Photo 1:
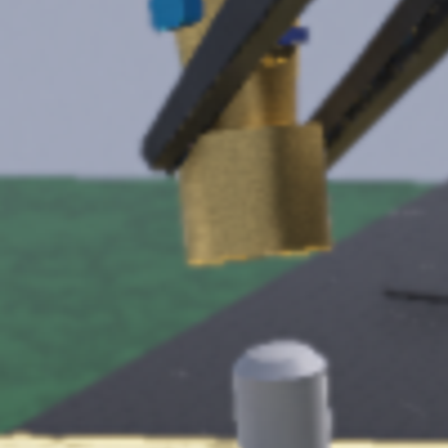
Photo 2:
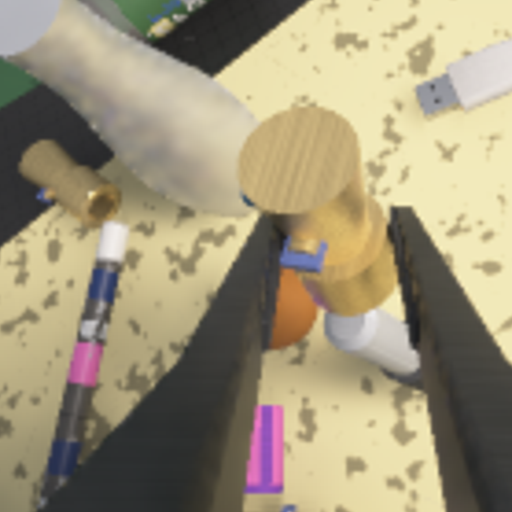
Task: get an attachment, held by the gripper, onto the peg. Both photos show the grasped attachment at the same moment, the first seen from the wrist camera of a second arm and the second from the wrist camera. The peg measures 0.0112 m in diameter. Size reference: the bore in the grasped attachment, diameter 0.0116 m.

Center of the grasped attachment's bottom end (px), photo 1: (259, 256)
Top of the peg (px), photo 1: (277, 351)
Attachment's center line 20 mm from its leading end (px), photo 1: (243, 94)
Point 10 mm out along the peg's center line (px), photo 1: (271, 271)
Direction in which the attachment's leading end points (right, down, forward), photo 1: [0.10, 0.99, 0.05]
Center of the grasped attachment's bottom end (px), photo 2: (351, 270)
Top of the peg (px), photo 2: (346, 320)
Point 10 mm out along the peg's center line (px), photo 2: (328, 310)
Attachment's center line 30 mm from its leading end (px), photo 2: (311, 187)
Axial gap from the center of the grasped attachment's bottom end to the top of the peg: 10 mm
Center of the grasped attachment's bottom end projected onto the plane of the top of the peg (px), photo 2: (368, 282)
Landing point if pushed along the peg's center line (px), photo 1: (265, 334)

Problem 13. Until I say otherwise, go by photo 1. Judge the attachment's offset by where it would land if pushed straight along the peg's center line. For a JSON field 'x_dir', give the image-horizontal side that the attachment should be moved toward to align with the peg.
right

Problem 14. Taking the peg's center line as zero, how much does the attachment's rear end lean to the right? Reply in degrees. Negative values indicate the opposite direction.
-2

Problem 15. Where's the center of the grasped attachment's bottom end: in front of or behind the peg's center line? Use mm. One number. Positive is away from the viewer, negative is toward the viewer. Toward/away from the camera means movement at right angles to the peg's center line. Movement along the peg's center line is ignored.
8

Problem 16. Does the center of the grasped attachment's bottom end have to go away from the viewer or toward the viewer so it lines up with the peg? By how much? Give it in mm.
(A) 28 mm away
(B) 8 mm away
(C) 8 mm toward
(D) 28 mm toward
C

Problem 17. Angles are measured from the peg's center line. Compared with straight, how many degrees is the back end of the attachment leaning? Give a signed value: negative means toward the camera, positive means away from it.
+13°

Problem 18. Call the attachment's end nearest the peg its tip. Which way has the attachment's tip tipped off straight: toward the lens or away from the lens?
Toward the lens, by 13°.

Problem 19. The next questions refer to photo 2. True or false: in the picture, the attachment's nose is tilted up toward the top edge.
False
